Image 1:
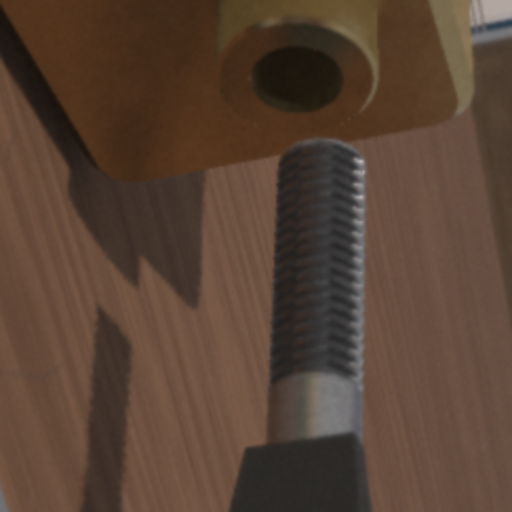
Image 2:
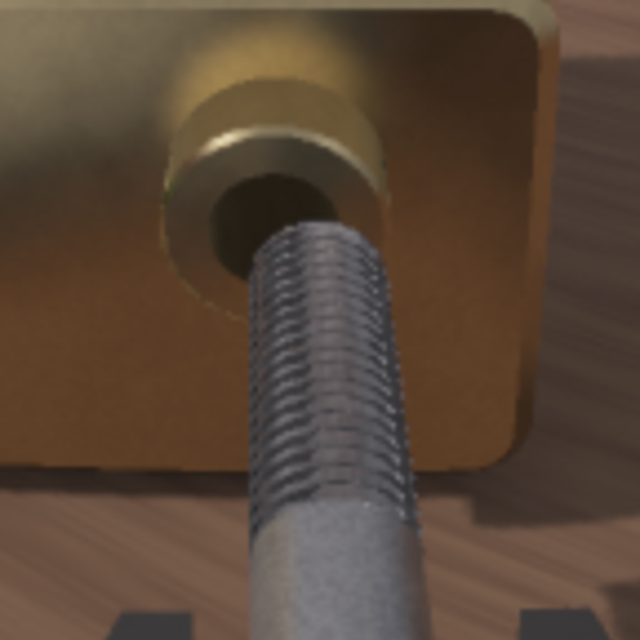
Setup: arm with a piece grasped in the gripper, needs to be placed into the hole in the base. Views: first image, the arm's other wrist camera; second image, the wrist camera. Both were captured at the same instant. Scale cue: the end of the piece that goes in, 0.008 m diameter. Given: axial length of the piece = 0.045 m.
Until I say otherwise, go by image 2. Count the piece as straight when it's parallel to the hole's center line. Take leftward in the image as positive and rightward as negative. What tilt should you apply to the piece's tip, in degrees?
-2°
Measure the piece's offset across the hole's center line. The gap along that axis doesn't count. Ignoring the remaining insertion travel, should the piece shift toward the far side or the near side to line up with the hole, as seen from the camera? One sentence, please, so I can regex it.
It should shift toward the far side.
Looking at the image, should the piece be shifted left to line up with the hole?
Yes
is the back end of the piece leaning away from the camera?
yes
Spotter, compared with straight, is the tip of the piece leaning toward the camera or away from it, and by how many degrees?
Toward the camera, 2°
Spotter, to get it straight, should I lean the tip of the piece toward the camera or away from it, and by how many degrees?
Away from the camera, 2°
